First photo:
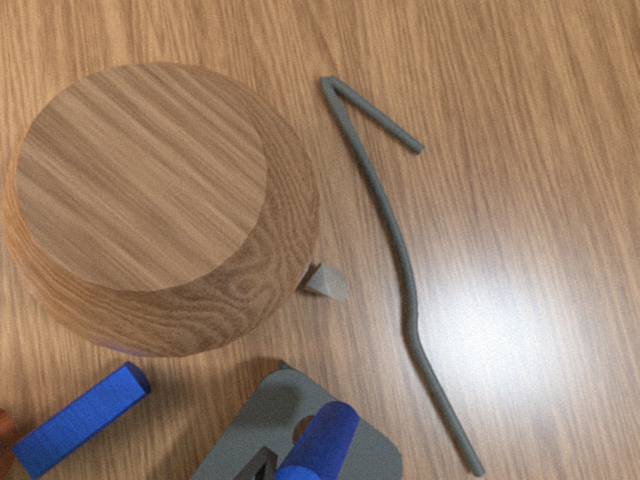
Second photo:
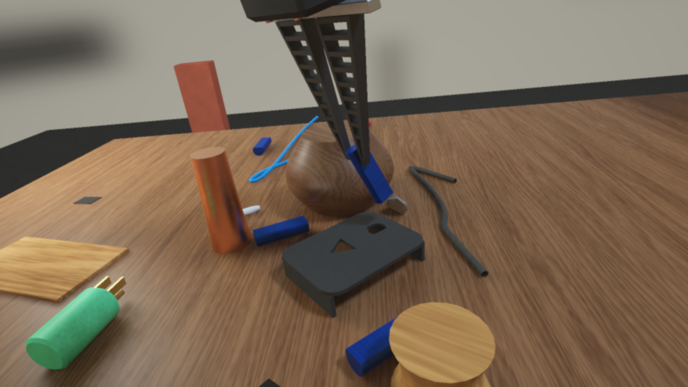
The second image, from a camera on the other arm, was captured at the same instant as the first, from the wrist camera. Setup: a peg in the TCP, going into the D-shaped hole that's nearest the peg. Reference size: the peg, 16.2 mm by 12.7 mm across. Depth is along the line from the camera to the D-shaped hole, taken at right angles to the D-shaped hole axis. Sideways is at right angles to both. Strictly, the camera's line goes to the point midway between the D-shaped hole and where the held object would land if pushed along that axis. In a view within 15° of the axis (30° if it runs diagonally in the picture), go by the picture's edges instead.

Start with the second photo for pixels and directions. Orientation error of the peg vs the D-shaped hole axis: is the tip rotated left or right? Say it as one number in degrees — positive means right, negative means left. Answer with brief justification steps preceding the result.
Tip at (384, 197)
30 mm back along its center line: (366, 166)
If it were straight, that would be at (382, 162)
The difference has a component of 16.1 px left
At about 1.33 px/mm, that's 16.1 / 1.33 = 12.1 mm
Its back end leans asin(12.1 / 30) = 24° that way, so its tip points right
Final answer: 24
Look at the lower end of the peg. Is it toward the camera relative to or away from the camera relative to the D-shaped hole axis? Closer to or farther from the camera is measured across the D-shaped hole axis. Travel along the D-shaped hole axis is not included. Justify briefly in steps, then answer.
The second photo: tip at (384, 197), D-shaped hole at (377, 228)
The first photo: tip at (338, 424), D-shaped hole at (313, 437)
Let g be the gap along the axis, d the offset away from the second photo's camera, and s the offset to the right in the second photo
s ≈ 7.5 mm
In the second photo it looks 23.7 mm out along the axis: 0.85 g + 0.52 d - 0.01 s = 23.7
In the first photo it looks 0.3 mm out along the axis: 0.33 g - 0.92 d + 0.21 s = 0.3
Solving: g = 22.2 mm, d = 9.4 mm
Final answer: away
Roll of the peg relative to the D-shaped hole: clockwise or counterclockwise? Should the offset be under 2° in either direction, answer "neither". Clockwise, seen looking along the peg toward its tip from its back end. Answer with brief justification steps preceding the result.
Across its tip, its midline runs from (377, 203) to (391, 191)
Matched to the D-shaped hole, that would run from (377, 203) to (391, 191)
So it's rolled about 0°
Final answer: neither
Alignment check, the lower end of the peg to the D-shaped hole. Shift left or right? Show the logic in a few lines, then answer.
Tip at (384, 197), D-shaped hole at (377, 228)
Gap along the axis ≈ 22.1 mm
Pushed straight in, it lands at (386, 221)
Its miss has a component of 9.4 px right
Scale that way ≈ 1.25 px/mm
Offset = 9.4 / 1.25 = 7.5 mm
Final answer: left
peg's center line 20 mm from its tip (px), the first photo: (324, 450)
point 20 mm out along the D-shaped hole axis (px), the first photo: (321, 456)
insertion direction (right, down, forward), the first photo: [-0.16, 0.16, 0.97]
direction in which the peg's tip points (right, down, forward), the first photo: [0.24, 0.07, 0.97]
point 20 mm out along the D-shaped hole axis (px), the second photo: (375, 206)
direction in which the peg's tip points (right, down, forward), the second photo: [0.50, 0.79, 0.36]
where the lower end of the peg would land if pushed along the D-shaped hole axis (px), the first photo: (326, 408)
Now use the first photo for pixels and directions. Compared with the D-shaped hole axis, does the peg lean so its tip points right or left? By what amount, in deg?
right, 23°
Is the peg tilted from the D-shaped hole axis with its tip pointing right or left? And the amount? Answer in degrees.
right, 23°
